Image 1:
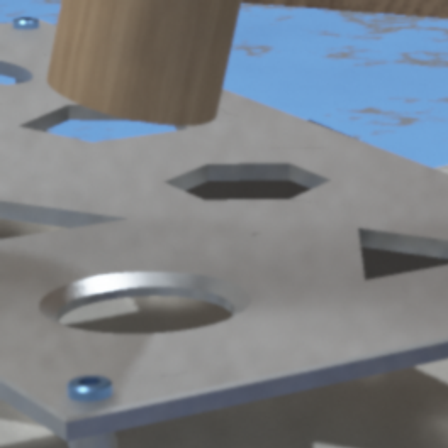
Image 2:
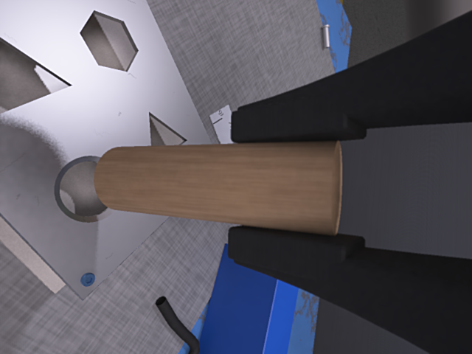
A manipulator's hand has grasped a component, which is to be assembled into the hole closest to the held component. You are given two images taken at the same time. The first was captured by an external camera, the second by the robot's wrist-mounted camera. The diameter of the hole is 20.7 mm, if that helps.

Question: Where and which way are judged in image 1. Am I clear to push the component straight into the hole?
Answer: No. Tilt the component's tail end 13° to the left and 4° further from the camera, pivoting on its leading end. Shift the component 4 mm nearer to the camera. Then push it straight in.

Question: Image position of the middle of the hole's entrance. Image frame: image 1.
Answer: (145, 301)

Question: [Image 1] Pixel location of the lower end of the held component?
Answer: (132, 96)

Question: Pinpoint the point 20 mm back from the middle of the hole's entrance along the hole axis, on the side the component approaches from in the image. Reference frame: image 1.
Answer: (137, 138)

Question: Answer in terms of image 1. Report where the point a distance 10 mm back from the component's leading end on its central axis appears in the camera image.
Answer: (149, 15)

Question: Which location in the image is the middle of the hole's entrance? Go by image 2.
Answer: (92, 189)

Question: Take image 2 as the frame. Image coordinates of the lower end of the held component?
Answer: (122, 178)

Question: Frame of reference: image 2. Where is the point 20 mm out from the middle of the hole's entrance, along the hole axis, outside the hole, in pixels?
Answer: (118, 190)

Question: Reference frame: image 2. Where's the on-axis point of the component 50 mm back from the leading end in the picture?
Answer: (276, 185)

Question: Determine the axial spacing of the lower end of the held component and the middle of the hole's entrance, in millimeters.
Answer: 24 mm

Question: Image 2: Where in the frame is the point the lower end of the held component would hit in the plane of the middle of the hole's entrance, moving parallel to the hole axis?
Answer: (89, 178)

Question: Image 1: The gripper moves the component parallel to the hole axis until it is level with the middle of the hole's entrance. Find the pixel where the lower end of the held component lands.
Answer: (142, 291)

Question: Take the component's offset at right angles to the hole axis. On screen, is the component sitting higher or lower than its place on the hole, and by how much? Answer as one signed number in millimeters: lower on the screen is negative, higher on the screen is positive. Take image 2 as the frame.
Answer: +4 mm

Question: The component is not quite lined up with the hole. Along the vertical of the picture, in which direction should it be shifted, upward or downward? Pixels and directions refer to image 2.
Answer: Downward
